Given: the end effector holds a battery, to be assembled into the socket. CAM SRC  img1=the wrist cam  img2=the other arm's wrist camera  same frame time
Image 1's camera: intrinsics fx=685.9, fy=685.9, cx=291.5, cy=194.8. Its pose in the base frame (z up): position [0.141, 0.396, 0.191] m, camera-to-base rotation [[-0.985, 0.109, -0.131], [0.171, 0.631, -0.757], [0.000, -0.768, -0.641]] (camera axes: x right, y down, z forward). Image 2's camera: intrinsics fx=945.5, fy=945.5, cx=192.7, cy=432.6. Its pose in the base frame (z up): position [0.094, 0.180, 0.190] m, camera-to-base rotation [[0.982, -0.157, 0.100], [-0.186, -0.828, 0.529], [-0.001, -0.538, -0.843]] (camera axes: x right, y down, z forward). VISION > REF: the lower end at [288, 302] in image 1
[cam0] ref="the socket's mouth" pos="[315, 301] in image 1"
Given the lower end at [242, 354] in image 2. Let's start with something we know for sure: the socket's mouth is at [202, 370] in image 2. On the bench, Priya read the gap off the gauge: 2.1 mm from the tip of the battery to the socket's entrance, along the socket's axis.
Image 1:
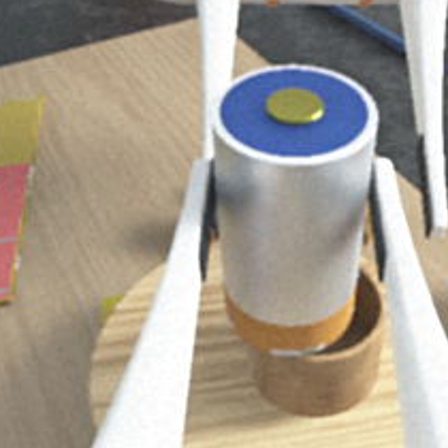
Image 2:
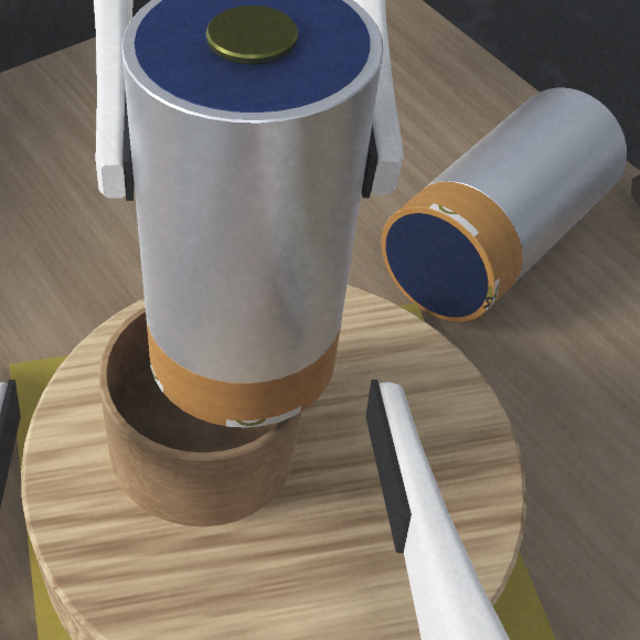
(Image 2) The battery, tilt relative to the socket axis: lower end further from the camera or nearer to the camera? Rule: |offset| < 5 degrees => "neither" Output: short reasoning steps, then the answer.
If it were straight, the battery would be seen about 37° from end-on
It's seen about 40° from end-on
Its top leans 40 - 37 = 3° further from the camera, so its lower end points nearer to the camera
Answer: neither
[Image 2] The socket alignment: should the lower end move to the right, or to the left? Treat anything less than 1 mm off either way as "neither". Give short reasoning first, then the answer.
Lower end at [242, 354], socket at [202, 370]
Gap along the axis ≈ 2.1 mm
Pushed straight in, it lands at [241, 361]
Its miss has a component of 38.5 px to the right
Scale that way ≈ 5.57 px/mm
Offset = 38.5 / 5.57 = 6.9 mm
Answer: Left
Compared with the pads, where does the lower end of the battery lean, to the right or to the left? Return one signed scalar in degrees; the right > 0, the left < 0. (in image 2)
1
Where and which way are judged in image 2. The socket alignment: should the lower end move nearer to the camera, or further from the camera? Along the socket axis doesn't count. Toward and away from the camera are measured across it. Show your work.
Image 2: lower end at [242, 354], socket at [202, 370]
Image 1: lower end at [288, 302], socket at [315, 301]
Let g be the gap along the axis, d the offset away from image 2's camera, and s the offset to the right in image 2
s ≈ 6.9 mm
In image 2 it looks 3.0 mm out along the axis: 0.59 g + 0.8 d - 0.03 s = 3.0
In image 1 it looks -0.3 mm out along the axis: 0.66 g - 0.75 d + 0.01 s = -0.3
Solving: g = 2.2 mm, d = 2.4 mm
Answer: Nearer
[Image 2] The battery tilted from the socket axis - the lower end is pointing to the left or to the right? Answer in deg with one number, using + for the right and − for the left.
1
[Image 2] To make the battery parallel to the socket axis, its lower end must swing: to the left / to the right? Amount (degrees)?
1 degree left
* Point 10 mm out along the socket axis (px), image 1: [316, 275]
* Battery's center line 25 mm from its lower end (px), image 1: [290, 235]
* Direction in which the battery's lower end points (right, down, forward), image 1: [-0.02, 0.73, 0.68]
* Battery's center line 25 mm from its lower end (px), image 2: [245, 250]
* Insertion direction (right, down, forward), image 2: [0.00, 0.54, 0.84]
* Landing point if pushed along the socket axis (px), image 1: [288, 307]
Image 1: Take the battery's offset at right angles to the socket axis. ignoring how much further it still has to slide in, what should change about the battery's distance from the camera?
make it farther
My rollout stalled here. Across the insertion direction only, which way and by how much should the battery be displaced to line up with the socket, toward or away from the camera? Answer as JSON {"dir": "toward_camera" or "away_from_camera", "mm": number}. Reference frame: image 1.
{"dir": "away_from_camera", "mm": 2.1}
